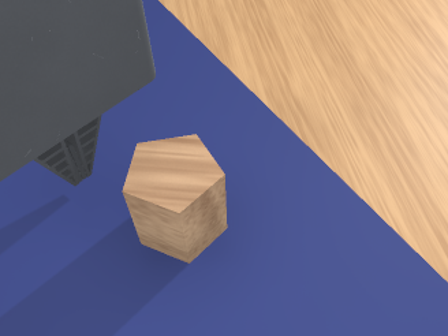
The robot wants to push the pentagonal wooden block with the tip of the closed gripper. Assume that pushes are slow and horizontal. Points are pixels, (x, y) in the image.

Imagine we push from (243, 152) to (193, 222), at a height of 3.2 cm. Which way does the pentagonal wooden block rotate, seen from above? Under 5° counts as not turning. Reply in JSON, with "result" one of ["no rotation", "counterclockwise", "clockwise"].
{"result": "clockwise"}
